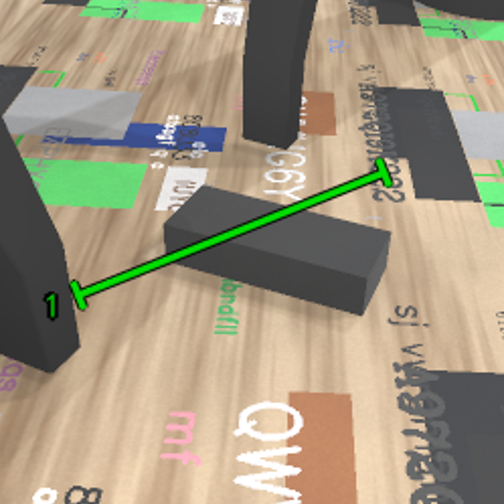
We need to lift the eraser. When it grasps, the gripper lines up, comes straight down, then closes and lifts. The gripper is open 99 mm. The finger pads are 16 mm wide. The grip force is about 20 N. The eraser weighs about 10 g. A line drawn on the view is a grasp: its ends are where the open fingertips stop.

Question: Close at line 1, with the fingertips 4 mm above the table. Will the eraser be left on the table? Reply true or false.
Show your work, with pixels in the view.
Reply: Open fingertips: (78, 295) and (383, 172)
Way in: clear.
The fingers overlap it by 7 mm from their tips.
Width at the pads: 27 mm
Once gripped, the pads press on it head-on.
Weight: about 10 g
Center of mass: (277, 246), 15 mm horizontally from the middle of where it's gripped
The pads can hold that.
Answer: false
